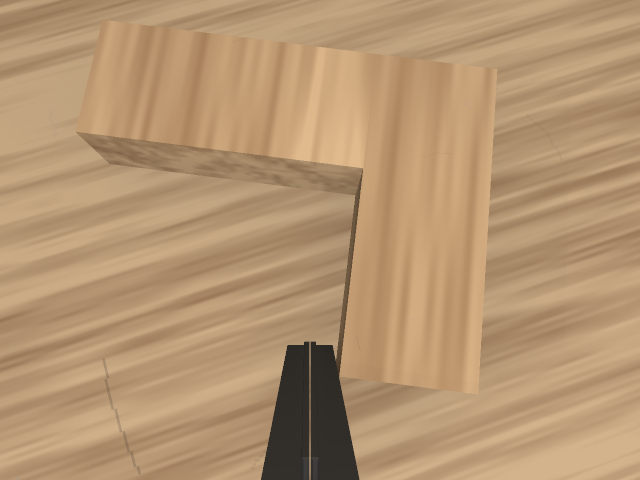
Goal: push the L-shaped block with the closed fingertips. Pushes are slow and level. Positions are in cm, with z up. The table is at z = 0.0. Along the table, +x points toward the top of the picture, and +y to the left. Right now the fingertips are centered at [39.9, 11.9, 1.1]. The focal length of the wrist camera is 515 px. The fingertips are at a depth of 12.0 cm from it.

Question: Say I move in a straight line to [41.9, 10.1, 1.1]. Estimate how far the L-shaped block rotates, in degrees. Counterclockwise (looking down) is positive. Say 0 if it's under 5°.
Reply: 16

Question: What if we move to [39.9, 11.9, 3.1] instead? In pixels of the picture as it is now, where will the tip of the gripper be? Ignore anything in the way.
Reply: [310, 365]

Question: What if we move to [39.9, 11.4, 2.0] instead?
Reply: [331, 363]
